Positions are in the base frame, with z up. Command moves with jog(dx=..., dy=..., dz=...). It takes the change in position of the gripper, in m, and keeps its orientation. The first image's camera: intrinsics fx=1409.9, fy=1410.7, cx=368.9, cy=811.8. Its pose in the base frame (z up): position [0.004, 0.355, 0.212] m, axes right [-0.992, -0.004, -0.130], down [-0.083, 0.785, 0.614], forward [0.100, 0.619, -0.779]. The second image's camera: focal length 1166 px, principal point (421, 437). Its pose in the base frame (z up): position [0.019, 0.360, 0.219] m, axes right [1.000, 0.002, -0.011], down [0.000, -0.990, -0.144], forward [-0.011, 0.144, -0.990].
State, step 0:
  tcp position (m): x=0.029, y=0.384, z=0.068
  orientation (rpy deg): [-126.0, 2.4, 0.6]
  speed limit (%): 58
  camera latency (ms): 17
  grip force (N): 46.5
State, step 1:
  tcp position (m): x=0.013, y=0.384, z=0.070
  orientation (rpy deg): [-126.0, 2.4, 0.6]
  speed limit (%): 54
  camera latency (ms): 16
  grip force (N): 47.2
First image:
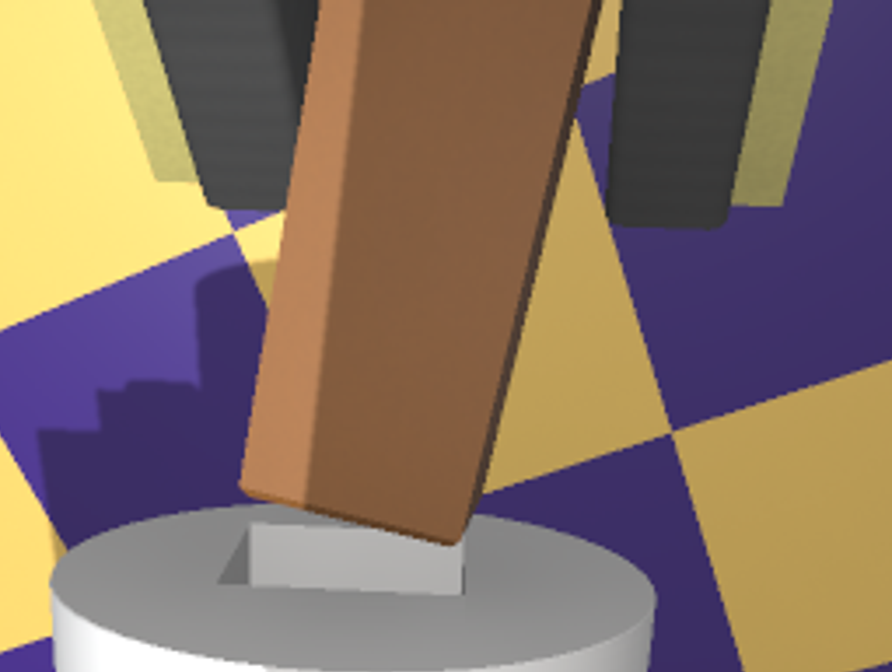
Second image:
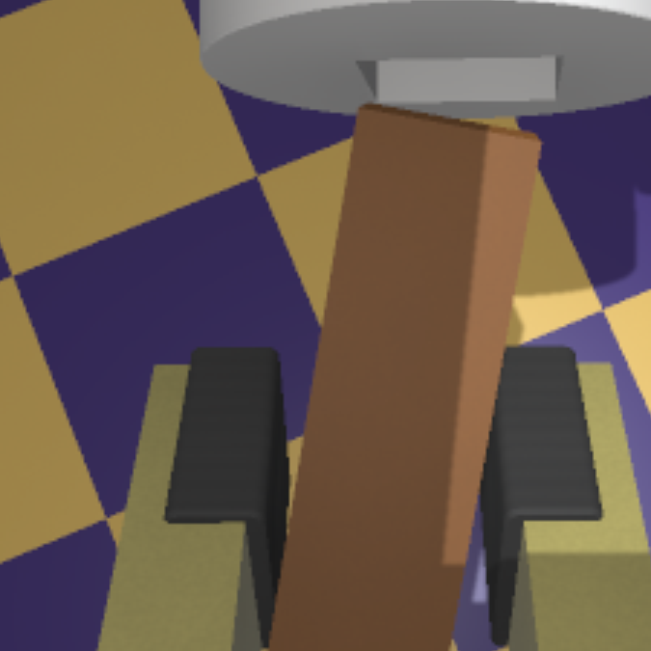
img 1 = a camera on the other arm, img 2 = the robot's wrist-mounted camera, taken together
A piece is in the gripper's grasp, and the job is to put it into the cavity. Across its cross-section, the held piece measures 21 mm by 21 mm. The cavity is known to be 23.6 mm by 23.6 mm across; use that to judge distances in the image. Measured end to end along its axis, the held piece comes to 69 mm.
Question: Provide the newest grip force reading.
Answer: 47.2 N
